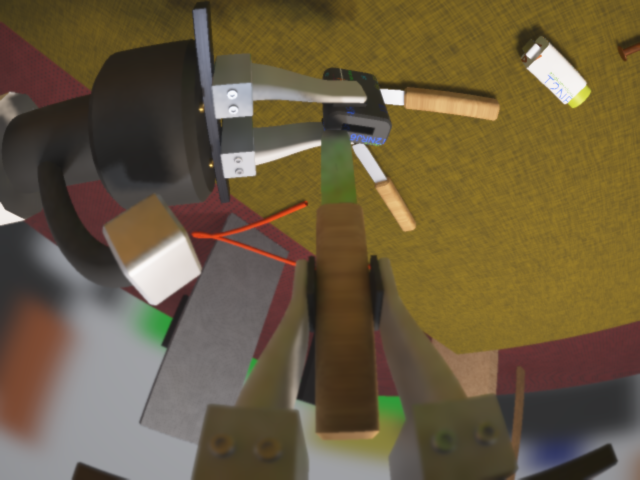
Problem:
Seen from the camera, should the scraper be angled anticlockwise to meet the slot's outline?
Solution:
No
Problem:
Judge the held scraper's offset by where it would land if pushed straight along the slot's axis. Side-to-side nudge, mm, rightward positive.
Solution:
11.3 mm
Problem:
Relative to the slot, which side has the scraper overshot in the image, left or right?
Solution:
Left
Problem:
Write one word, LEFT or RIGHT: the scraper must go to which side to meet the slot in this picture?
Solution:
RIGHT
